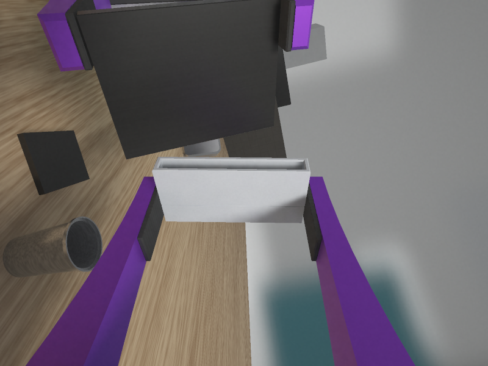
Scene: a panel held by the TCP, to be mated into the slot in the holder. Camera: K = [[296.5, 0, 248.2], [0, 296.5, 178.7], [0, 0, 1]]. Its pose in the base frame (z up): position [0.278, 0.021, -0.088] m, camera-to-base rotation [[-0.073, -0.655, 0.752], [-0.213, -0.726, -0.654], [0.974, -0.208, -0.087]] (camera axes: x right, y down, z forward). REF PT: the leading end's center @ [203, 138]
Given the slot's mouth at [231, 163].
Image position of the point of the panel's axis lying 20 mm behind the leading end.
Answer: [197, 90]

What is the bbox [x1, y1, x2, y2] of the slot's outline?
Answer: [158, 159, 304, 168]

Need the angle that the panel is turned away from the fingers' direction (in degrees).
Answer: 90

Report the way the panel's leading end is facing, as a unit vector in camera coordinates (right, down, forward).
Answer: [0.01, 0.75, 0.66]

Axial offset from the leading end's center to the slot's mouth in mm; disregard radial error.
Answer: 11 mm

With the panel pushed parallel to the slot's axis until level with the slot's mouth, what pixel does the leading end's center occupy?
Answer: [206, 160]

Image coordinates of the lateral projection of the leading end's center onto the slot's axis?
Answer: [230, 142]

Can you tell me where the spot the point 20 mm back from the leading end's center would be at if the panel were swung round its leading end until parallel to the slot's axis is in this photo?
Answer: [198, 90]

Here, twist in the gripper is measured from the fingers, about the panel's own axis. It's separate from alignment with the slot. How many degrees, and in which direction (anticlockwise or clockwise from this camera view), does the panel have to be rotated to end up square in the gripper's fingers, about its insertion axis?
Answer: 7°, clockwise

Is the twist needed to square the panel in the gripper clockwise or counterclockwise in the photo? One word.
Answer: clockwise

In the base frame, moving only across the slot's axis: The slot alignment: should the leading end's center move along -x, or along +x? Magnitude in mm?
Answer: 3 mm -x

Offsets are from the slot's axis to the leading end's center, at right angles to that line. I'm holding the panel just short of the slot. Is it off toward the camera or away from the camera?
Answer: It's off away from the camera.

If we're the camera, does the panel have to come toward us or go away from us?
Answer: toward us

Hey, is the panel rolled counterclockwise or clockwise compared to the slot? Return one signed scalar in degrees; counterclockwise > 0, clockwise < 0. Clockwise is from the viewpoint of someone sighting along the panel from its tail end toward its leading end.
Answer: 23

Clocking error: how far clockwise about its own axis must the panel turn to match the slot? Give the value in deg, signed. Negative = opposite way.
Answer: 23

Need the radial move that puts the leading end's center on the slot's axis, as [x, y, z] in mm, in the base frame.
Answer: [-3.3, -2.3, 10.4]

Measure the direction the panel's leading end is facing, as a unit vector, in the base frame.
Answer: [0.00, -0.98, -0.21]

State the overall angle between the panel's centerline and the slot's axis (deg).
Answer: 0
